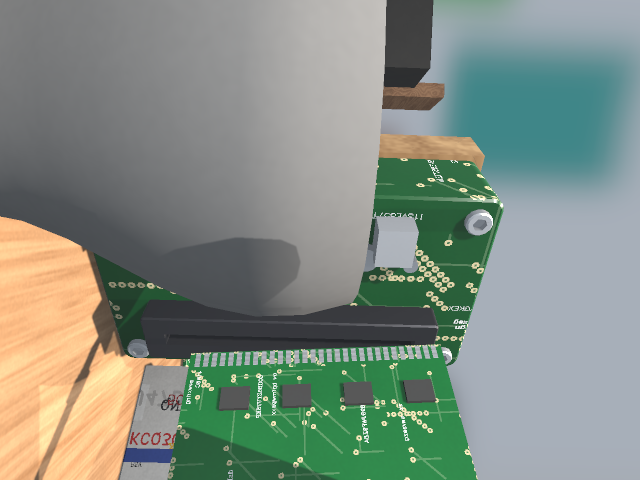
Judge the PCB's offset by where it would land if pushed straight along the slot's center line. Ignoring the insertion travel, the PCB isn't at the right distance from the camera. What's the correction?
Move it farther from the camera.

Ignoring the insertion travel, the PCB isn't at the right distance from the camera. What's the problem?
It's too close to the camera.

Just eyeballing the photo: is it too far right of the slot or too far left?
It's too far right.

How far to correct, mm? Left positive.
6.8 mm

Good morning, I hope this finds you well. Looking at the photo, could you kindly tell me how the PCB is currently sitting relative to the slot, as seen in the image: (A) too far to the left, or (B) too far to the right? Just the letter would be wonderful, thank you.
B

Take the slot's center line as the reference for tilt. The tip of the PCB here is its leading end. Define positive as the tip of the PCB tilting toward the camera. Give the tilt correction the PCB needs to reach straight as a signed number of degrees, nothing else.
-9

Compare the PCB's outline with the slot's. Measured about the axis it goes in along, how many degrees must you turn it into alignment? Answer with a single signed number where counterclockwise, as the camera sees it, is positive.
-2 degrees

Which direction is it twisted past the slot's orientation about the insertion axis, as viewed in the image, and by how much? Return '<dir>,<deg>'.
counterclockwise,2

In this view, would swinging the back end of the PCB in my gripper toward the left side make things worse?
No

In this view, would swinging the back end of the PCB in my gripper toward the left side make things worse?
No

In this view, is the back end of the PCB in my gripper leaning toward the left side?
No
